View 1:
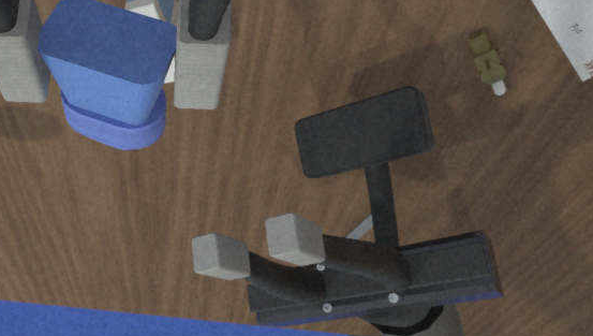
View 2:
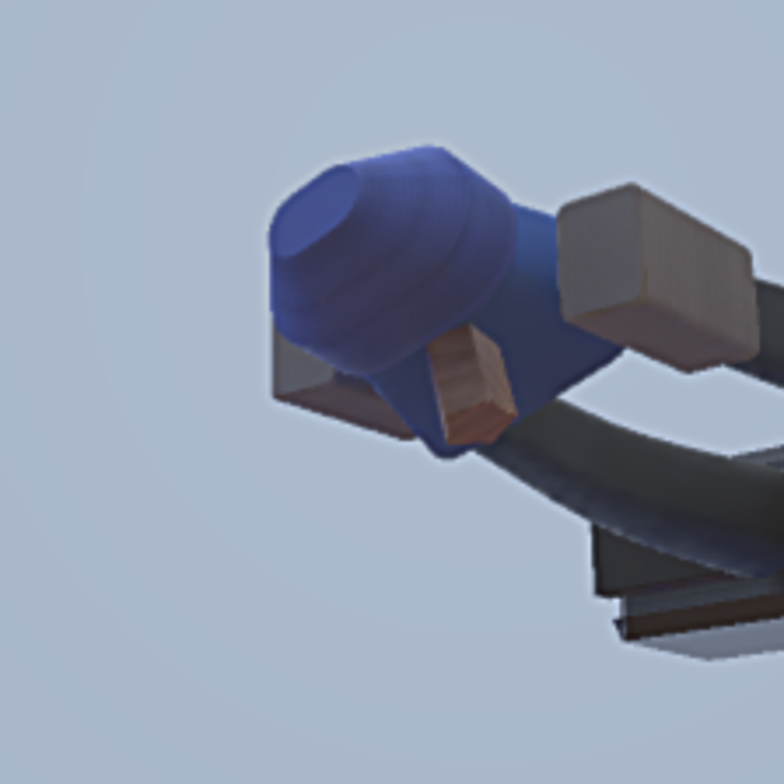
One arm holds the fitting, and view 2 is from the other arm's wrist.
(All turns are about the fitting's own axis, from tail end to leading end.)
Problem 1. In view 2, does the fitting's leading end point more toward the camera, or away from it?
toward
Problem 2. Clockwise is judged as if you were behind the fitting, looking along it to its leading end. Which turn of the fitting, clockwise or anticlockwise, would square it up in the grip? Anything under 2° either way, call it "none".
anticlockwise
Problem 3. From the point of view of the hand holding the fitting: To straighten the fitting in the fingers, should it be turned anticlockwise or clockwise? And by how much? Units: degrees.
anticlockwise, 19°
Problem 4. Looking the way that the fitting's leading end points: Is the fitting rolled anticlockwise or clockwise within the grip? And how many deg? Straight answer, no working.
clockwise, 19°
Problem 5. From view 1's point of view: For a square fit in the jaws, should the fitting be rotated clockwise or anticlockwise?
anticlockwise
